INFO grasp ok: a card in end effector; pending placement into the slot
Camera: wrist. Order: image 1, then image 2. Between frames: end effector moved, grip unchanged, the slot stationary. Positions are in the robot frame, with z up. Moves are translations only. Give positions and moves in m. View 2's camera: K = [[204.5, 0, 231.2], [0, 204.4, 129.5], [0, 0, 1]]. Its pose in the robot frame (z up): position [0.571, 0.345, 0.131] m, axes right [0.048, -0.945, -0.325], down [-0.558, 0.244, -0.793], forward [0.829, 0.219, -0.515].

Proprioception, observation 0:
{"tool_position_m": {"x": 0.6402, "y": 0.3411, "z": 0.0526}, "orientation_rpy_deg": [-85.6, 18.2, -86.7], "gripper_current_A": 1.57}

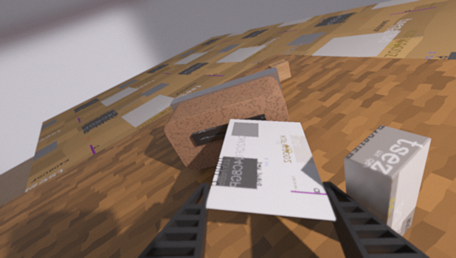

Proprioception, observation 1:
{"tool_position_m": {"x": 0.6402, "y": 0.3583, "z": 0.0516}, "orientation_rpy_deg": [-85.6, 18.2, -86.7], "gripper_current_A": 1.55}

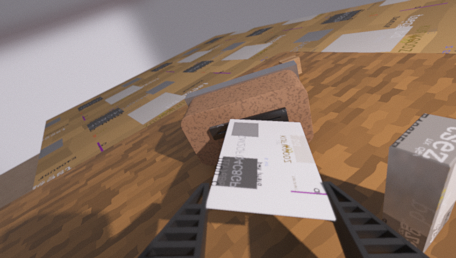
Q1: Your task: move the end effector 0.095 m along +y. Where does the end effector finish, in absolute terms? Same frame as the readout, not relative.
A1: {"x": 0.6402, "y": 0.4533, "z": 0.0516}
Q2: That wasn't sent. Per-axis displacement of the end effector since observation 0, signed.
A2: {"x": 0.0000, "y": 0.0172, "z": -0.0010}
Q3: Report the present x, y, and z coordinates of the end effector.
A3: {"x": 0.6402, "y": 0.3583, "z": 0.0516}
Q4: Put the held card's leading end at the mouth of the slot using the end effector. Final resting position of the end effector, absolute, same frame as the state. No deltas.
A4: {"x": 0.6456, "y": 0.3726, "z": 0.0482}
